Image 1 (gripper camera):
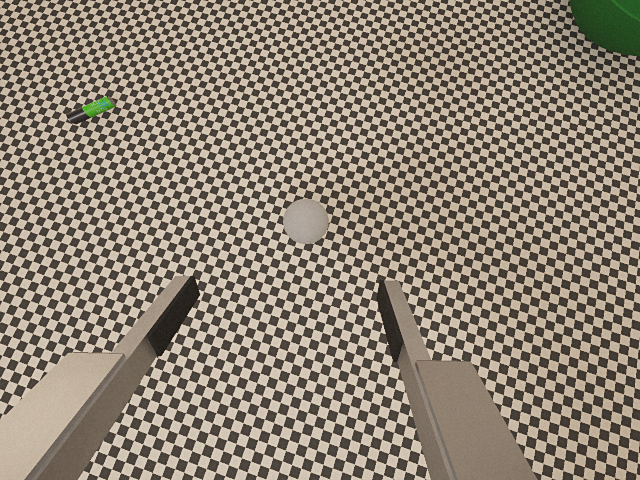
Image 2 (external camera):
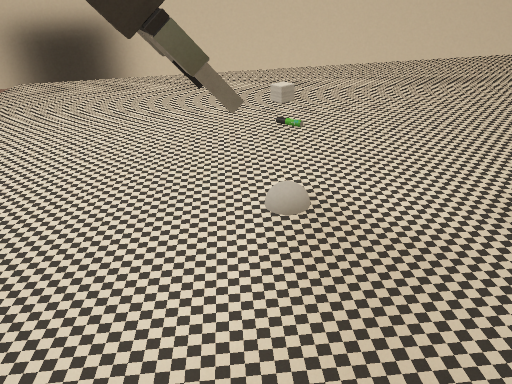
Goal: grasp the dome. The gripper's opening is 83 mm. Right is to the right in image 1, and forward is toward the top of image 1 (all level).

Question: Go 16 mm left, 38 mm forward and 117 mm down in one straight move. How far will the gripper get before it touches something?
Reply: About 117 mm
